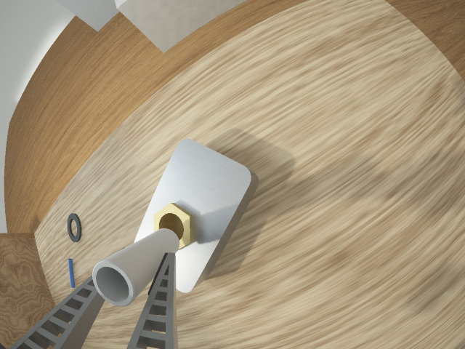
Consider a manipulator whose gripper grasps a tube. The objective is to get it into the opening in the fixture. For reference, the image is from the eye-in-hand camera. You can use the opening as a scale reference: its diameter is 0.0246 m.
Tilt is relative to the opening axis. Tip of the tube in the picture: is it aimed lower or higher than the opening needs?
higher
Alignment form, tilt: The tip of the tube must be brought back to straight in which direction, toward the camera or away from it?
The tip must be brought back 16.1° toward the camera.
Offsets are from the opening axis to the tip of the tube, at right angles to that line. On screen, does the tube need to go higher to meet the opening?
Yes
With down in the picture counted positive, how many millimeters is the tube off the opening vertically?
9.9 mm
